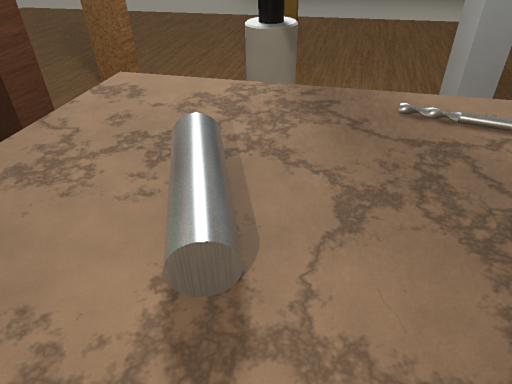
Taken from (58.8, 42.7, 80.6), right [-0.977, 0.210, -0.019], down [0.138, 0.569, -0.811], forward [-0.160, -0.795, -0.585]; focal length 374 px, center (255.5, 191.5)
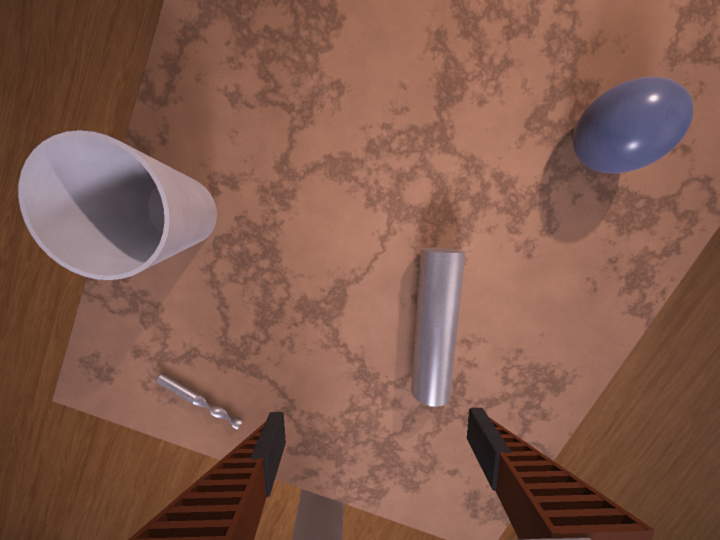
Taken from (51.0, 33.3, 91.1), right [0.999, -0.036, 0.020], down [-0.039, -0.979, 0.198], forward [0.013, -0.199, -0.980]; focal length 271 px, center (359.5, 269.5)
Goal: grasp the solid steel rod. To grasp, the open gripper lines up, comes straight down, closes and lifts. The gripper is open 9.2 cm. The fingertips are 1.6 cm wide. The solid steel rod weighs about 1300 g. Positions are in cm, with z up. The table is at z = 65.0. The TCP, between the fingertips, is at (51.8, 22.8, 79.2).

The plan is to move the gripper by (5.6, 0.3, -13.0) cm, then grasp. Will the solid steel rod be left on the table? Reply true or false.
false

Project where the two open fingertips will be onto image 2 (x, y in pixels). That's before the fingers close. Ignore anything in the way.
(376, 320) and (470, 318)

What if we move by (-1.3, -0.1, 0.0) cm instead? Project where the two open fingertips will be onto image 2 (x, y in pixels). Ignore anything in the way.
(259, 430) and (442, 426)

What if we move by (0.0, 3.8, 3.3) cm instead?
(251, 408) and (509, 402)

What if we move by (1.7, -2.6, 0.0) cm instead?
(321, 469) and (496, 464)

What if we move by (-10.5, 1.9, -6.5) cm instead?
(158, 342) and (287, 340)

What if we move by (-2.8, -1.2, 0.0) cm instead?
(231, 450) and (411, 446)

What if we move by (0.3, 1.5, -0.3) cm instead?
(290, 397) and (472, 394)

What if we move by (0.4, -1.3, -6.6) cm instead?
(313, 374) and (435, 372)

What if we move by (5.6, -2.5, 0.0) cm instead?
(397, 464) and (571, 459)
